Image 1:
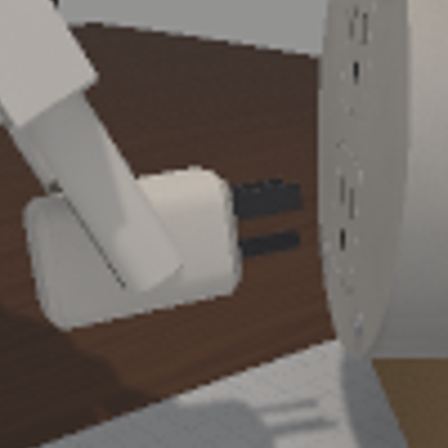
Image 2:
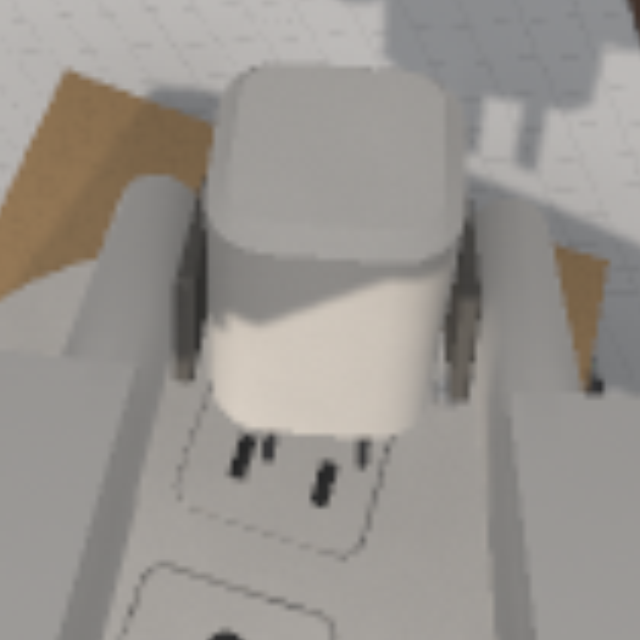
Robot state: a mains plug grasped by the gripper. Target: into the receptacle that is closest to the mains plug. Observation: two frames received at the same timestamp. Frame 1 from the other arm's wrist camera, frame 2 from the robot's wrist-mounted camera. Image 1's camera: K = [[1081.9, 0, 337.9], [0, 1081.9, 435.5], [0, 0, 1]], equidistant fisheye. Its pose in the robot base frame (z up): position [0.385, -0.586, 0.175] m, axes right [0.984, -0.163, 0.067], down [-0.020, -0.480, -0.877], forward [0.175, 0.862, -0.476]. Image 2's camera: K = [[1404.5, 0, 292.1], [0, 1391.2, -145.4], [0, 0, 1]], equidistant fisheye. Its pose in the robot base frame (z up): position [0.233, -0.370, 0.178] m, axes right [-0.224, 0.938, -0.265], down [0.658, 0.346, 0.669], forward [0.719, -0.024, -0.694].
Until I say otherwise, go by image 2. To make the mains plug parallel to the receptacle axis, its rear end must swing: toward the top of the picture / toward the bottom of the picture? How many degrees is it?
10 degrees down

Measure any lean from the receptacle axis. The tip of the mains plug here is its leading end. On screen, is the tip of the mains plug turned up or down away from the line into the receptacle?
down

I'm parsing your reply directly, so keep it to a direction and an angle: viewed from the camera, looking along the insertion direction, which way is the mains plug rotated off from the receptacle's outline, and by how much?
counterclockwise 10°

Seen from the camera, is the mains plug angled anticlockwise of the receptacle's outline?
Yes

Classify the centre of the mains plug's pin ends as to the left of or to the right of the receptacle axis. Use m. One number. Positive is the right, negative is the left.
+0.0010

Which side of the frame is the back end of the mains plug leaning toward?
Left

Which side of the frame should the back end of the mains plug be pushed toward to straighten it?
Right
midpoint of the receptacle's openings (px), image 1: (344, 216)
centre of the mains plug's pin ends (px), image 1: (293, 214)
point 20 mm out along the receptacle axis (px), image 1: (260, 215)
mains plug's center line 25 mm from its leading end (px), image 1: (192, 233)
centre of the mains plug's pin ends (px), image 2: (318, 417)
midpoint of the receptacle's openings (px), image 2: (292, 440)
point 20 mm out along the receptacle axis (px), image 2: (326, 396)
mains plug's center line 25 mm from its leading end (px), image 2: (326, 323)
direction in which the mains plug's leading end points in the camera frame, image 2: [-0.02, 0.79, 0.61]
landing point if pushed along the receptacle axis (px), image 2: (299, 442)
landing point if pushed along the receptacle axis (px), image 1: (344, 214)
